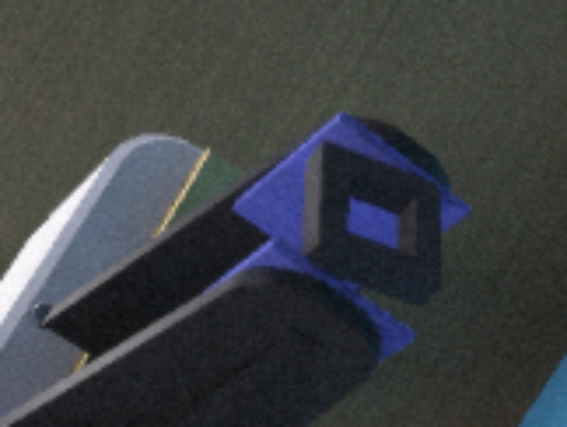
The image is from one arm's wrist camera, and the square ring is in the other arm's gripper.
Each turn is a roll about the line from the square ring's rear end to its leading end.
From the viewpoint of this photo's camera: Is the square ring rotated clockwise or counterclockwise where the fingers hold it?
counterclockwise
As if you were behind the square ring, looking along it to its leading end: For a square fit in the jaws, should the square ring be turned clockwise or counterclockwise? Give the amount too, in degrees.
counterclockwise, 18°
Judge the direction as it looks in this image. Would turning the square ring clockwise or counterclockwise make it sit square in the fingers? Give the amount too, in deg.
clockwise, 18°
